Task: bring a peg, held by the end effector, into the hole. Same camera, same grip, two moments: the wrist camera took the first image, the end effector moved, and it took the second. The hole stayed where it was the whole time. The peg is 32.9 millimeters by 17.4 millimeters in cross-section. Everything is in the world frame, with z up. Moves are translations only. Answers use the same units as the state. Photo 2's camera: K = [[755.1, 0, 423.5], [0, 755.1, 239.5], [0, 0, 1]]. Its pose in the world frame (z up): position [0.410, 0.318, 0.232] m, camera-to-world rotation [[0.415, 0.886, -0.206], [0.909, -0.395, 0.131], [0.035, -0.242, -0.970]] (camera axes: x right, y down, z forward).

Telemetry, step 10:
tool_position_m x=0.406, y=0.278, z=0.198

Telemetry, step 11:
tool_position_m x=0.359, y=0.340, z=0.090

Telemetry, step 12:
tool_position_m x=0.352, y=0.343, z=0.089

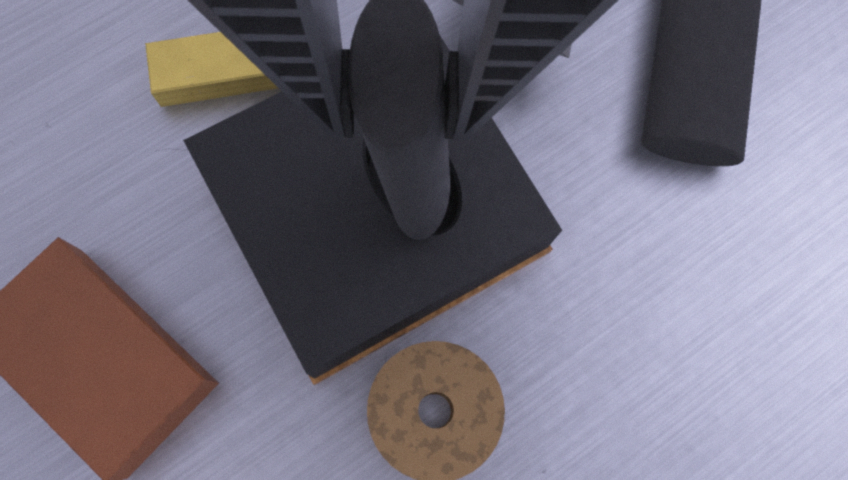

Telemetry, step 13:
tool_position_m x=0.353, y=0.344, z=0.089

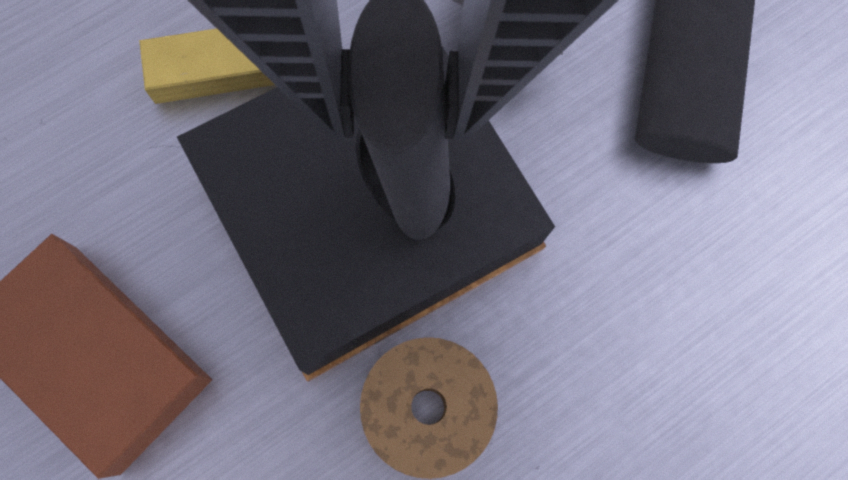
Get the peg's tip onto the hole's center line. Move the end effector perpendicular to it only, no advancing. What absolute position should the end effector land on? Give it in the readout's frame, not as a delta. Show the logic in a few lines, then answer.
Now at x=0.353, y=0.344, z=0.089
Move by x=-0.006, y=-0.002, z=0.000
x: 0.353 - 0.006 = 0.347
y: 0.344 - 0.002 = 0.342
z: 0.089 + 0.000 = 0.089
Answer: x=0.347, y=0.342, z=0.089
